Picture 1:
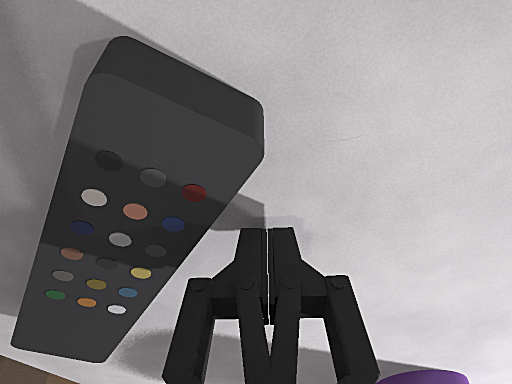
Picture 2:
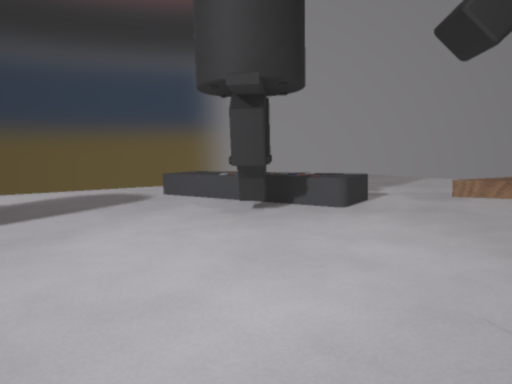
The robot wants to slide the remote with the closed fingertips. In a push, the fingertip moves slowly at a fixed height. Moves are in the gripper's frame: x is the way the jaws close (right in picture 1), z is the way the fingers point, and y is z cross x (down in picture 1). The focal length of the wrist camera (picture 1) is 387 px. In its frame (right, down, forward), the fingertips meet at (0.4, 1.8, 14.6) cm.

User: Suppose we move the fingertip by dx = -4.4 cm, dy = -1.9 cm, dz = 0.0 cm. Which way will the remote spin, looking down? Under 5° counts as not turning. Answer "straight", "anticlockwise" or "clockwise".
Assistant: anticlockwise

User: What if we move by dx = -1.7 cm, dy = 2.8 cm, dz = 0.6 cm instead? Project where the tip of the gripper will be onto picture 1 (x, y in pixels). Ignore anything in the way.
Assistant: (229, 268)

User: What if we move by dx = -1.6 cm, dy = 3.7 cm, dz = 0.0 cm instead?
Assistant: (231, 290)

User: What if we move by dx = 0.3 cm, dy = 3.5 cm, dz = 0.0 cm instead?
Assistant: (274, 287)

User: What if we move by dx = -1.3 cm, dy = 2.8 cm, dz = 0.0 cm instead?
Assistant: (236, 279)
